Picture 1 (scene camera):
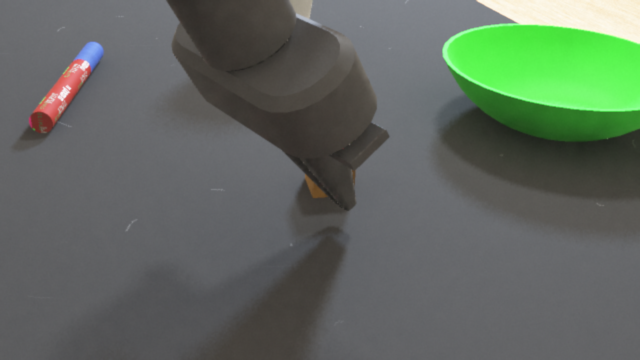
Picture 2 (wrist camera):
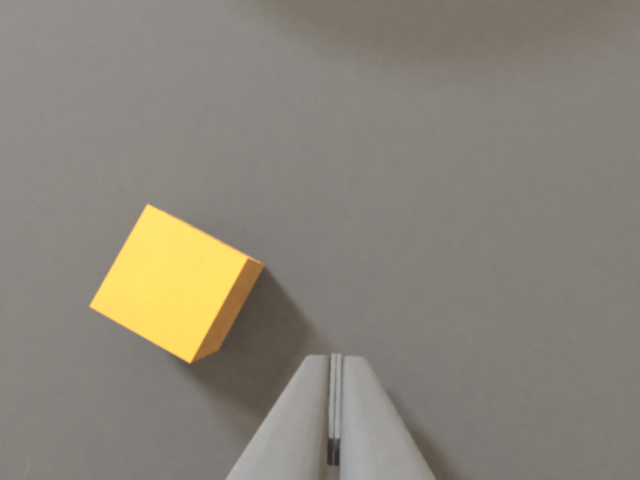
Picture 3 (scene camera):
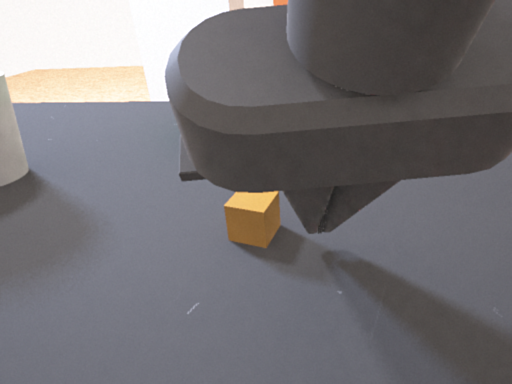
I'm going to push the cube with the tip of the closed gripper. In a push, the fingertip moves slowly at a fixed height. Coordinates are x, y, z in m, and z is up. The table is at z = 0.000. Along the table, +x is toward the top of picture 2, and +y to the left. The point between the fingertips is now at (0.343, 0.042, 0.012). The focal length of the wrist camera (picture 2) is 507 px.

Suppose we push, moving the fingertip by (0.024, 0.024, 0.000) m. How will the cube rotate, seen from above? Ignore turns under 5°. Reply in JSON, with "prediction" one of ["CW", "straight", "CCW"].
{"prediction": "CCW"}

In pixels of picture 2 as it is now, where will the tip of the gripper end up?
(235, 264)
